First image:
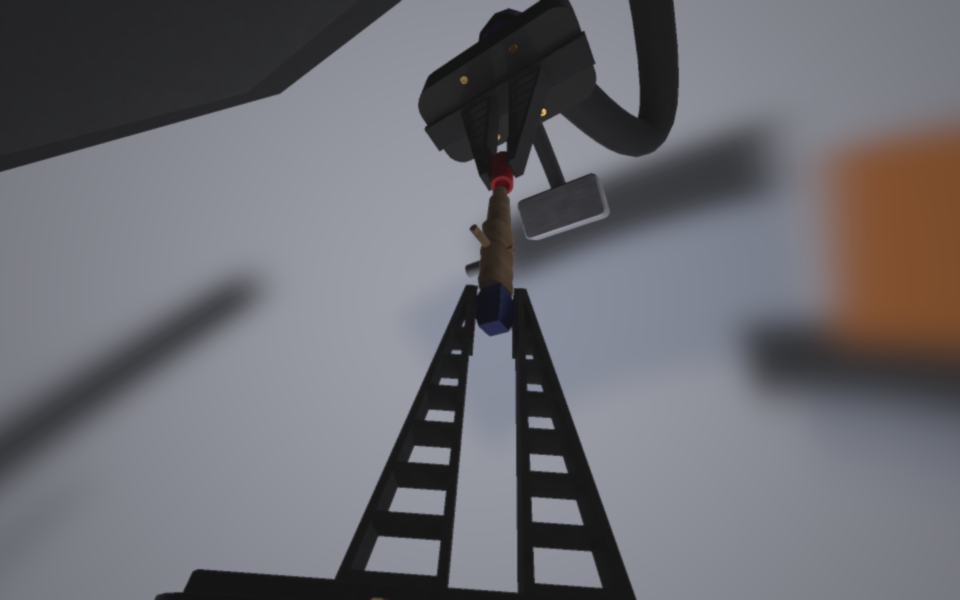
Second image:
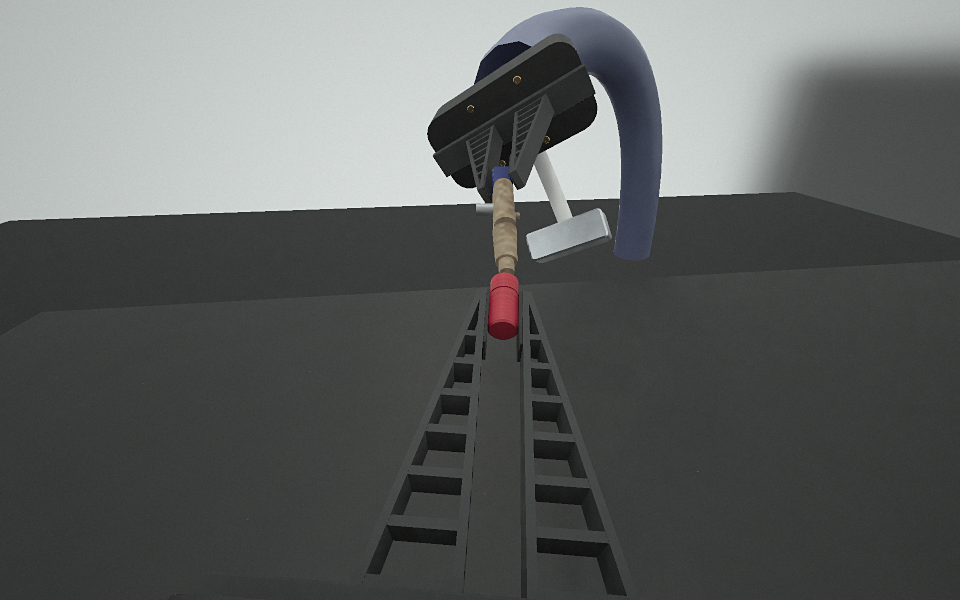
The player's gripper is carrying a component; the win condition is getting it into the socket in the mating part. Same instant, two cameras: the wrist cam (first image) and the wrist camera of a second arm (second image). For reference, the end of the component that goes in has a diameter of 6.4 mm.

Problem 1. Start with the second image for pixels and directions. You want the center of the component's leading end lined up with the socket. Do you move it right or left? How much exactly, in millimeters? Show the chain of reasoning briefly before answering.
Leading end at [506, 273], socket at [504, 283]
Gap along the axis ≈ 10.1 mm
Pushed straight in, it lands at [506, 290]
Its miss has a component of 2.1 px right
Scale that way ≈ 2.64 px/mm
Offset = 2.1 / 2.64 = 0.8 mm
=> 0.8 mm left
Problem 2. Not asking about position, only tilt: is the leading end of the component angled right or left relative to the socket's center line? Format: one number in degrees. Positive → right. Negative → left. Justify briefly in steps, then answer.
Leading end at [506, 273]
50 mm back along its center line: [502, 198]
If it were straight, that would be at [508, 207]
The difference has a component of 6.1 px left
At about 2.06 px/mm, that's 6.1 / 2.06 = 3.0 mm
Its tail end leans asin(3.0 / 50) = 3° that way, so its leading end points right
=> 3
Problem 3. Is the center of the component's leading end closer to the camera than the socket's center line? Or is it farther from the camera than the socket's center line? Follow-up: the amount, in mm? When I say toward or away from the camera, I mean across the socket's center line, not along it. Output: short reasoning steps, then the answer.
The second image: leading end at [506, 273], socket at [504, 283]
The first image: leading end at [499, 191], socket at [502, 186]
Let g be the gap along the axis, d the offset away from the second image's camera, and s the offset to the right in the second image
s ≈ 0.8 mm
In the second image it looks 4.0 mm out along the axis: 0.66 g - 0.75 d = 4.0
In the first image it looks -0.9 mm across the axis (right is positive): -0.46 d + 0.89 s = -0.9
Solving: g = 10.0 mm, d = 3.5 mm
=> 3.5 mm farther
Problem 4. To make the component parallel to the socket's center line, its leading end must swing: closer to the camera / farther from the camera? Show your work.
Leading end at [506, 273]
50 mm back along its center line: [502, 198]
If it were straight, that would be at [508, 207]
The difference has a component of 9.5 px closer to the camera
At about 1.83 px/mm, that's 9.5 / 1.83 = 5.2 mm
Its tail end leans asin(5.2 / 50) = 6° that way, so its leading end points farther from the camera
=> closer
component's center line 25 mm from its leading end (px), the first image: [498, 232]
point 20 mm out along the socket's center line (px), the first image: [501, 211]
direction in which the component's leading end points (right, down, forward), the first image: [0.06, -0.82, 0.58]
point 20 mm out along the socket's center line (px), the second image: [505, 250]
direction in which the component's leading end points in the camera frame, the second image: [-0.01, 0.77, -0.64]
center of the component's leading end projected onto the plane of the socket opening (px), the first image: [500, 179]
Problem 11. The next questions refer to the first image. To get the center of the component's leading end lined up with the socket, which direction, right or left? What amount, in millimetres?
0.9 mm right
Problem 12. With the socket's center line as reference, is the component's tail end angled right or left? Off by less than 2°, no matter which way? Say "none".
none
